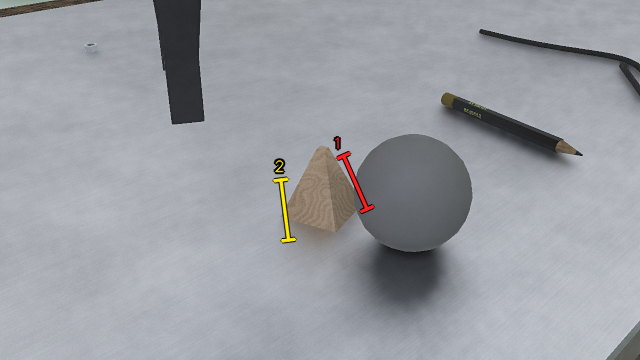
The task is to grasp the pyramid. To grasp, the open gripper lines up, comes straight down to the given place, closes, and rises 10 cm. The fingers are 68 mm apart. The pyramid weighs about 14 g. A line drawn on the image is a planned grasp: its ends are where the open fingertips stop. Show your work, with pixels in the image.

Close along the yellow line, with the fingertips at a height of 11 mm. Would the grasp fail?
Open fingertips: (280, 179) and (288, 240)
Way in: clear.
The fingers overlap it by 6 mm from their tips.
They only catch its edge, so the first finger pushes it aside.
Answer: Yes
